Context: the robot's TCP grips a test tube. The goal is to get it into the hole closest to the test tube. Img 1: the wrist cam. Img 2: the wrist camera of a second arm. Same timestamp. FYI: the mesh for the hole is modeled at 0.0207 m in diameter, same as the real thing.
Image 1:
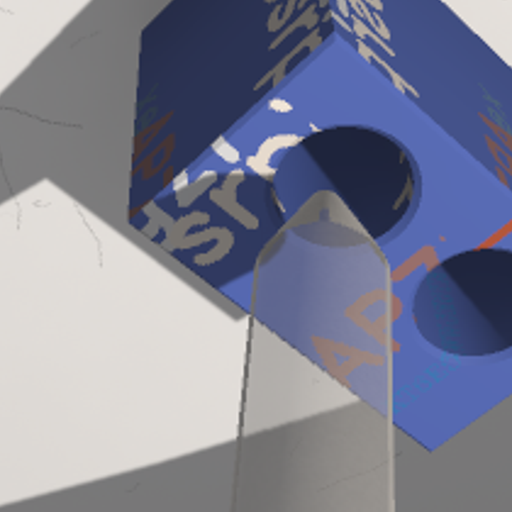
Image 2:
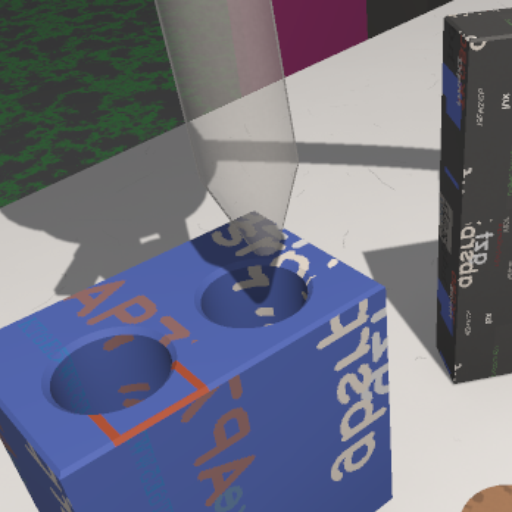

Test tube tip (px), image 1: [325, 203]
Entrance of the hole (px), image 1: [343, 192]
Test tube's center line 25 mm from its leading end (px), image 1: [320, 322]
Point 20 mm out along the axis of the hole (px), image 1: [356, 272]
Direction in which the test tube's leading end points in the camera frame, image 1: [0.08, -0.64, 0.77]
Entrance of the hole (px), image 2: [253, 291]
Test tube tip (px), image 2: [266, 250]
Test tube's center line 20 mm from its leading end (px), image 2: [244, 147]
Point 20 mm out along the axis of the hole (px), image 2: [237, 198]
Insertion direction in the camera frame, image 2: [0.04, 0.76, 0.65]
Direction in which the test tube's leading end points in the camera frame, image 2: [0.11, 0.82, 0.57]
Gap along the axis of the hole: 7.2 mm
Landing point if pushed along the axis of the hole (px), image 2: [271, 281]
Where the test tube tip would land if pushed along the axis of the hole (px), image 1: [321, 176]
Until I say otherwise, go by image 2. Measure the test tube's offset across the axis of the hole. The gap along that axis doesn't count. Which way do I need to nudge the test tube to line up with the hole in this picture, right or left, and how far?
Left, 3.6 mm
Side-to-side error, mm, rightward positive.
3.6 mm
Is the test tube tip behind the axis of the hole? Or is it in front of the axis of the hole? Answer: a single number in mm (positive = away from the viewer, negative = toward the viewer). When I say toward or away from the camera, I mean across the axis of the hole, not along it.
2.5
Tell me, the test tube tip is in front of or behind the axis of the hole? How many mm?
2.5 mm behind
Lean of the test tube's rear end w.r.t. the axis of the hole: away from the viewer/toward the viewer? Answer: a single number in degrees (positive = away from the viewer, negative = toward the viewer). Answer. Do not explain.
7
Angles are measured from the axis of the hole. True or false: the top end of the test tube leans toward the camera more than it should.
False
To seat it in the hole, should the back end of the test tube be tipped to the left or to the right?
right
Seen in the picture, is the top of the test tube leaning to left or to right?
left
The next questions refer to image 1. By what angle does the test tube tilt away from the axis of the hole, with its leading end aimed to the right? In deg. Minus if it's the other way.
6
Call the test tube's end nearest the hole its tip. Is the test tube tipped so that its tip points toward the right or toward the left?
Its tip points toward the right.
